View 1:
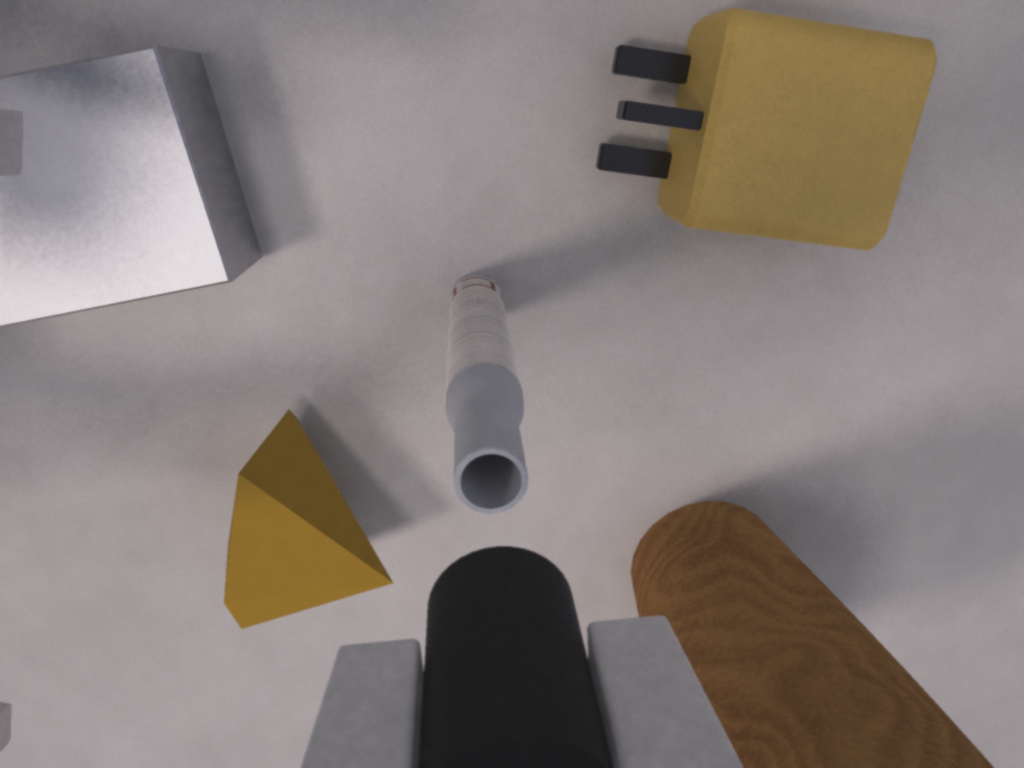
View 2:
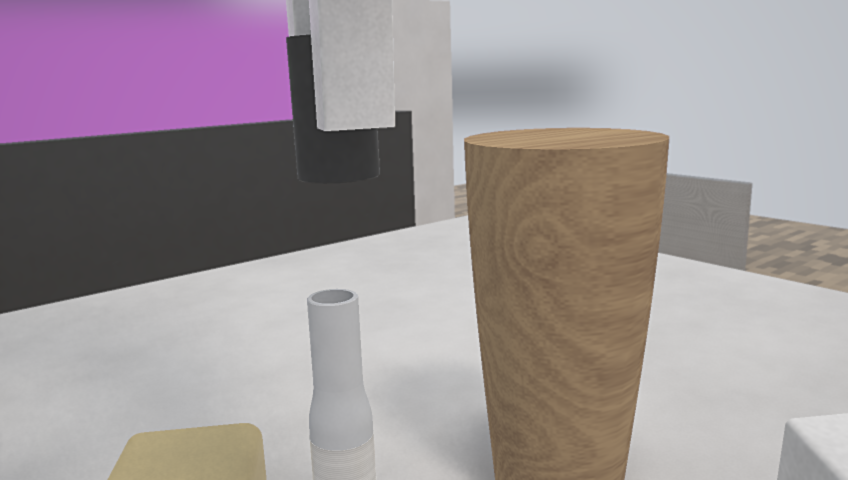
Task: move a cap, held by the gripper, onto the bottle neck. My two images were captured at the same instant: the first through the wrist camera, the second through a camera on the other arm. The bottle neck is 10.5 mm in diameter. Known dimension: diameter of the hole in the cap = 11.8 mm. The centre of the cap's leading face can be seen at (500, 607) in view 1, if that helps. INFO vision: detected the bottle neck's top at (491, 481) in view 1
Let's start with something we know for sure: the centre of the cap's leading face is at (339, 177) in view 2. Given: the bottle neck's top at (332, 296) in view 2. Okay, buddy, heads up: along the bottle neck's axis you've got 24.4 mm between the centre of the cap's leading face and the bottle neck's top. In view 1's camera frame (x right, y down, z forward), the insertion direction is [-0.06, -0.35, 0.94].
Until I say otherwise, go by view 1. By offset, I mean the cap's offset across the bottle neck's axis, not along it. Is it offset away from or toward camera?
Away
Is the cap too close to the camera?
No.
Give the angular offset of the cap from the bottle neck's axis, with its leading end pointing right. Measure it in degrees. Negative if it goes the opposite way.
0
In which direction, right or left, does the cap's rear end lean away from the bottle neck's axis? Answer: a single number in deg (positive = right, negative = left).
0
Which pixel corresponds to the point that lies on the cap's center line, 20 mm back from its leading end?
(513, 749)
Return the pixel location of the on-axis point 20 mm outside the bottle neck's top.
(497, 562)
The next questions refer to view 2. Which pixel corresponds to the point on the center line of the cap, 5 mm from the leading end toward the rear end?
(337, 151)
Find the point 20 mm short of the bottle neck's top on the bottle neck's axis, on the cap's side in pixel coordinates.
(326, 200)
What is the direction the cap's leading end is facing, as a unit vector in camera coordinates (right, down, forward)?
[0.04, 0.97, 0.24]
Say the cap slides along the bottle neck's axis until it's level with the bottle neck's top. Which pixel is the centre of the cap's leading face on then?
(346, 294)
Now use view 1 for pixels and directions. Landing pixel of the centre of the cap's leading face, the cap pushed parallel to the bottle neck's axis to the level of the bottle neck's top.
(491, 500)
